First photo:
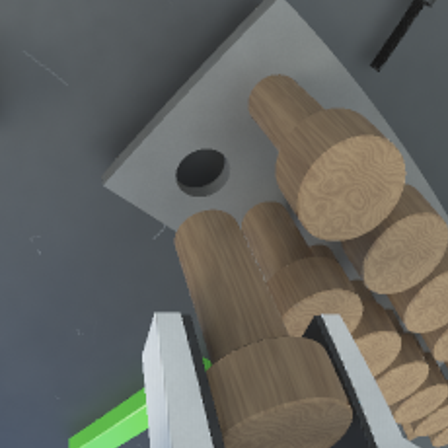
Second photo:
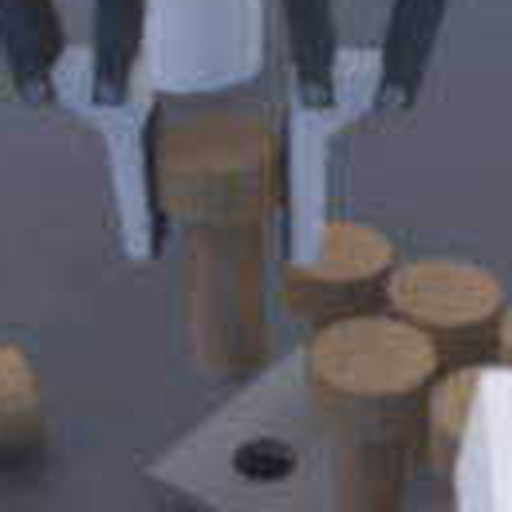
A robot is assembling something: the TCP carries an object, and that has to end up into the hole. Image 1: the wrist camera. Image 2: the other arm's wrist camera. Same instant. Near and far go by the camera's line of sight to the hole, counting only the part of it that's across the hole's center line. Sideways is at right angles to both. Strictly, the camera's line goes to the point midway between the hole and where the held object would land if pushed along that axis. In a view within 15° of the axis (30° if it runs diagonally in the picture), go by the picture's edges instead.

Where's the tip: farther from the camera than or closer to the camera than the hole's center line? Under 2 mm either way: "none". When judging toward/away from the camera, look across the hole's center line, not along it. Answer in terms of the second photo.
none
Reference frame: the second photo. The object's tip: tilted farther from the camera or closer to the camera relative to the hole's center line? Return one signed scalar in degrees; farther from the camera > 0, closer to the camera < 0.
0
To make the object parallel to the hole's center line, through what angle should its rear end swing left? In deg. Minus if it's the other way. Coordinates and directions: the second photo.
0
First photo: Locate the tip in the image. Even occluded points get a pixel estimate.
[205, 232]
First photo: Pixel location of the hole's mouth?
[203, 173]
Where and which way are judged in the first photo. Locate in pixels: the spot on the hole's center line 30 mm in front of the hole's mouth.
[233, 235]
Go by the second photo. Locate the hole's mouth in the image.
[265, 459]
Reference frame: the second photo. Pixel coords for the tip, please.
[231, 367]
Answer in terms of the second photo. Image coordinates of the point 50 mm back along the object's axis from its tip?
[222, 178]
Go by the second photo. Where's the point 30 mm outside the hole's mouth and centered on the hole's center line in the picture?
[262, 364]
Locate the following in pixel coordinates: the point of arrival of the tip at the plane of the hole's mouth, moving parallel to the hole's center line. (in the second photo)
[237, 458]
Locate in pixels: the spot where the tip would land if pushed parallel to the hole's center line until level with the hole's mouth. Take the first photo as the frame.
[179, 172]
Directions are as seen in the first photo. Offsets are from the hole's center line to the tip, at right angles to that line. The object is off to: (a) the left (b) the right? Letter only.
a
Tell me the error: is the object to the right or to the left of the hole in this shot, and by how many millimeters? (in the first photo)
To the left, 6.2 millimeters
